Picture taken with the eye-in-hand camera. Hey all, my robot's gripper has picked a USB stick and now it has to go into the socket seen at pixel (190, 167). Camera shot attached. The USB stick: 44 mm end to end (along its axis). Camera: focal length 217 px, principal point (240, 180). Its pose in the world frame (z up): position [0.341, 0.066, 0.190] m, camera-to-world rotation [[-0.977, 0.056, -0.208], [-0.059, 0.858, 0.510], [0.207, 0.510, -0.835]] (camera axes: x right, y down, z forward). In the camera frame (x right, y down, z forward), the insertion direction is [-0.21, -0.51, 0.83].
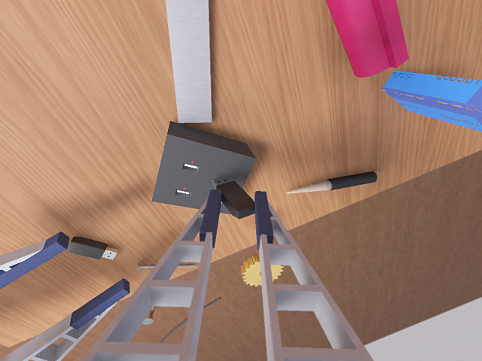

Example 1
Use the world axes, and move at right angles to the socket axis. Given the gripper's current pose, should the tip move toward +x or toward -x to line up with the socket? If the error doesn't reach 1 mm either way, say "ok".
+x
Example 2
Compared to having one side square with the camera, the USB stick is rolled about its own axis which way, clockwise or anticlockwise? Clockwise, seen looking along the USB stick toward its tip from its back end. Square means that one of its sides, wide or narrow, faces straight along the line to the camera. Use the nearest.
Clockwise
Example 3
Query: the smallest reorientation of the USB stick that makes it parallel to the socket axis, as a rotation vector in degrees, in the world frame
[2, 19, 0]
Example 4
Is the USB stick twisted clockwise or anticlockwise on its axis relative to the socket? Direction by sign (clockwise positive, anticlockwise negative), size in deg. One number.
-19
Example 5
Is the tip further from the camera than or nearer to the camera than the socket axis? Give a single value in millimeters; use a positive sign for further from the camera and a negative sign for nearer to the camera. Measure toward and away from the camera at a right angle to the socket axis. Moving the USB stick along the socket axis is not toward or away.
12
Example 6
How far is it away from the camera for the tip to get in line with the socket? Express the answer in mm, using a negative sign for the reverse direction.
-12
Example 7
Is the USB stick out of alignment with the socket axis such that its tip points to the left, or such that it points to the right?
Left
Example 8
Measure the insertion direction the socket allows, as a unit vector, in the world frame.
[0.00, 0.00, -1.00]
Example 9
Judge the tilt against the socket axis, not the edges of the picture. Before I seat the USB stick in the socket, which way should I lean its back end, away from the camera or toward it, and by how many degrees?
Toward the camera, by 4 degrees.
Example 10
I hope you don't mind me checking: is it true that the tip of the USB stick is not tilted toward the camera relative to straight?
No
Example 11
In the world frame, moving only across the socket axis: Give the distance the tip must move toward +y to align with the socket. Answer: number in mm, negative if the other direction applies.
-10
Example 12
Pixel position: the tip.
(218, 180)
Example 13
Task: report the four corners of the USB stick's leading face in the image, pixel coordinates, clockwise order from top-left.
(211, 179), (225, 176), (225, 180), (212, 184)
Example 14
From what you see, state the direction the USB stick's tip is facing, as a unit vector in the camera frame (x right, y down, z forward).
[-0.51, -0.50, 0.71]
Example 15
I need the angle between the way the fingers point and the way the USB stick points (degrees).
31°
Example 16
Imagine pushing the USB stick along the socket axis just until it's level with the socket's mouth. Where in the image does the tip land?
(217, 176)
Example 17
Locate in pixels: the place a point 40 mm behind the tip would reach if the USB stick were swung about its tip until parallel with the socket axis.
(226, 210)
